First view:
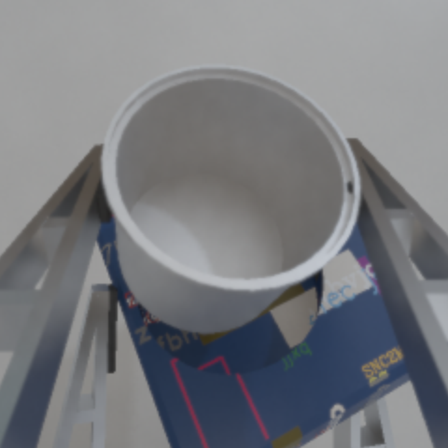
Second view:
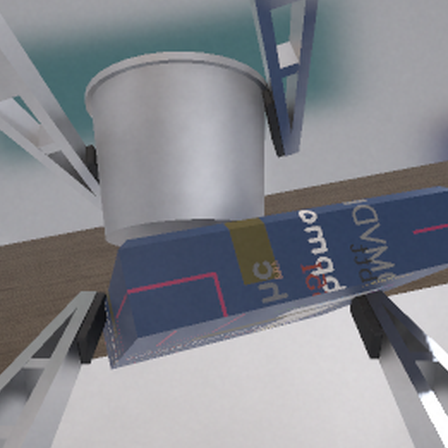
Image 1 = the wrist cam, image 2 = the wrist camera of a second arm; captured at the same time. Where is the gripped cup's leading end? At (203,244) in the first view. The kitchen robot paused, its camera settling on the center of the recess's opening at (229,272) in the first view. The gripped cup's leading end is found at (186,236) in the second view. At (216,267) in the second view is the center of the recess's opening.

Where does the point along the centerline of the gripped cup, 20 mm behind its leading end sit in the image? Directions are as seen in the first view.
(218,206)
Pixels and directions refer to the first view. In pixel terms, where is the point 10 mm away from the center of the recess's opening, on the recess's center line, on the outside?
(228,254)
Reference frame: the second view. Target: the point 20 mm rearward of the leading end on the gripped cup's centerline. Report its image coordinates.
(182,165)
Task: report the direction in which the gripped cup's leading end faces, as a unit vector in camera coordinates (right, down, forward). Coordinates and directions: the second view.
[0.06, 0.98, -0.17]
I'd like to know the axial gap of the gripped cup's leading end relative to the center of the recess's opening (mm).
10.9
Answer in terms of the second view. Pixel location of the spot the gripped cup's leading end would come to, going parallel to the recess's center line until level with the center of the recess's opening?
(195,275)
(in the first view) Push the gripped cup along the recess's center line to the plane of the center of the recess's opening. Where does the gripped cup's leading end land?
(205,263)
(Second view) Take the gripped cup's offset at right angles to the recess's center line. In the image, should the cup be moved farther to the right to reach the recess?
Yes
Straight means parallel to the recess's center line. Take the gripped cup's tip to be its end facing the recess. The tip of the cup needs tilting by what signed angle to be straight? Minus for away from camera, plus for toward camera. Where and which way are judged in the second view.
+4°
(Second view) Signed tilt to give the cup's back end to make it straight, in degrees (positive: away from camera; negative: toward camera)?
+4°
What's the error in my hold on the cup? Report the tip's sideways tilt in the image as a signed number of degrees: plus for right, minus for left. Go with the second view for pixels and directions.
-11°
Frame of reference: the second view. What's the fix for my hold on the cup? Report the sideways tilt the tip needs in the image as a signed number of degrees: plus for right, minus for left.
11°
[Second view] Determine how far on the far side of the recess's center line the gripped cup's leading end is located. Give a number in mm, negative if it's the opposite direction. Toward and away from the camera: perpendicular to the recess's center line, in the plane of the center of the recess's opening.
3.4
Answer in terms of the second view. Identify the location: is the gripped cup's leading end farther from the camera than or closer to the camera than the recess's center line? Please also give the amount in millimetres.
3.4 mm farther
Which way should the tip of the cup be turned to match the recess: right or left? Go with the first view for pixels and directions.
Right
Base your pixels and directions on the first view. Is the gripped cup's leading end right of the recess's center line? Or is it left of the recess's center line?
Left
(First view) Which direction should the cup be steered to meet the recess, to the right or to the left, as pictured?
It should be steered to the right.
